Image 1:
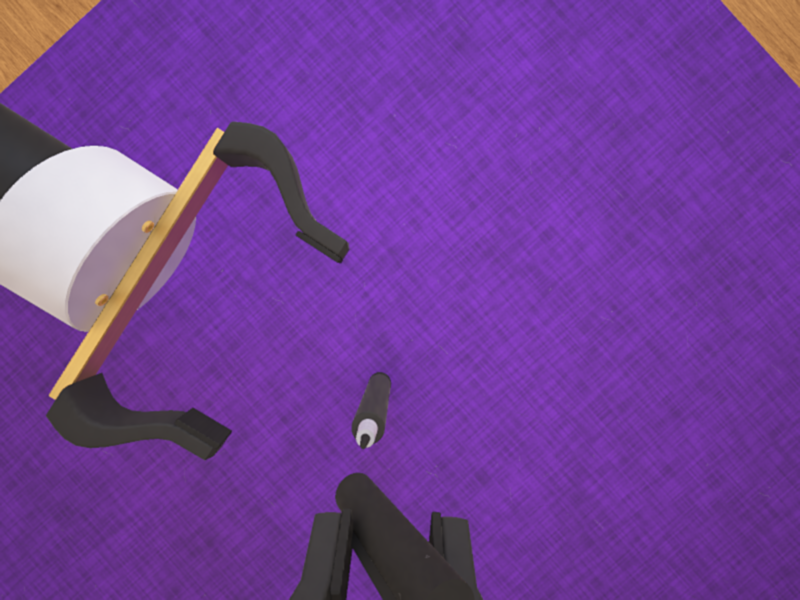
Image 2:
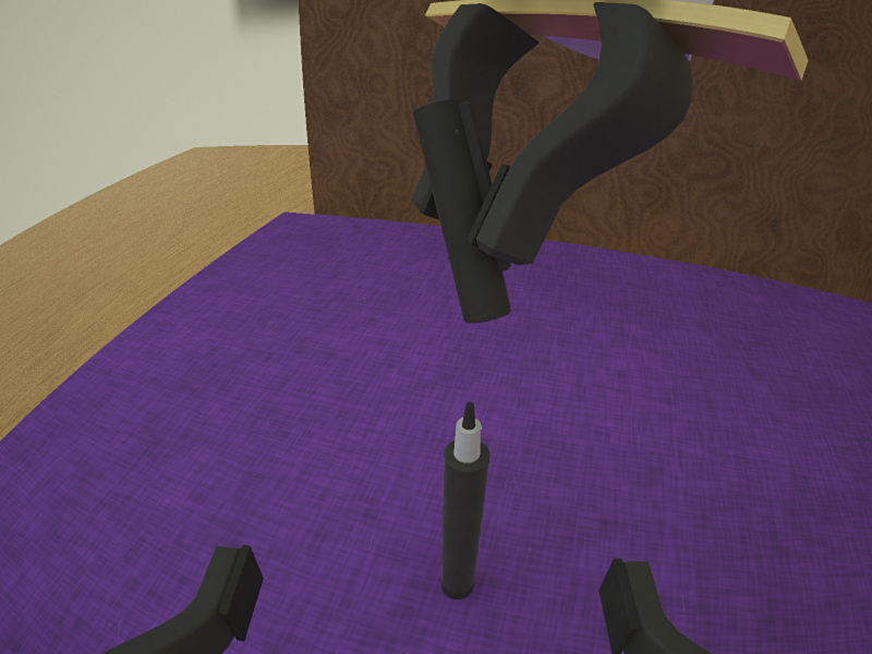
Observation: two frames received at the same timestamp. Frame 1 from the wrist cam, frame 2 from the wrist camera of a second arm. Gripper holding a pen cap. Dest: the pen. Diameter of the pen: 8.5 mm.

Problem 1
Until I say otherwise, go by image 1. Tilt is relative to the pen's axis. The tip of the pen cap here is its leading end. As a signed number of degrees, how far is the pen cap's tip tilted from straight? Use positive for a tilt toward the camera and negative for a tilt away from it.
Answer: -7.6°
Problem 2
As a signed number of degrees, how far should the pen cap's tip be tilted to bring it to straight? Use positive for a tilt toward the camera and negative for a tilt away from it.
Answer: +7.6°
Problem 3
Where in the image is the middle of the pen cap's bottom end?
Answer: [354, 492]
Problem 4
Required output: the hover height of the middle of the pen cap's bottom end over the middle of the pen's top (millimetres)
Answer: 29.9 mm
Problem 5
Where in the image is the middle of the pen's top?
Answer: [363, 446]
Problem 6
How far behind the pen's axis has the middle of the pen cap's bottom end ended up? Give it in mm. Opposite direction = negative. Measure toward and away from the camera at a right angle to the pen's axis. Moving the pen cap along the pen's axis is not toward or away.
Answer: 4.1
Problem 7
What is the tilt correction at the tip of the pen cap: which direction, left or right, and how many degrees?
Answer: Right, 24.4°
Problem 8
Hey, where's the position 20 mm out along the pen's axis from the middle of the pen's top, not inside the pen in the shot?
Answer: [357, 466]
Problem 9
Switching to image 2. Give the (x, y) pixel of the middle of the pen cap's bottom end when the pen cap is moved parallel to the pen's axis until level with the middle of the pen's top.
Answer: [481, 399]
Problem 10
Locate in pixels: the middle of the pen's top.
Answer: [469, 404]
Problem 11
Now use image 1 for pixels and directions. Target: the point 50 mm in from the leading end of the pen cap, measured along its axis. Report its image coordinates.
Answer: [430, 591]
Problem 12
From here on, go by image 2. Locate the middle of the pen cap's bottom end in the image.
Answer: [487, 316]
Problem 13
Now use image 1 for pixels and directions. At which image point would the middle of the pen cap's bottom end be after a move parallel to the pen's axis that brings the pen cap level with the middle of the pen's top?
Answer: [363, 456]
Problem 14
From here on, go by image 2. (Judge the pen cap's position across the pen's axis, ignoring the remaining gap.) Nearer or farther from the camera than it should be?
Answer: farther
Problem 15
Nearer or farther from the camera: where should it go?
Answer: nearer
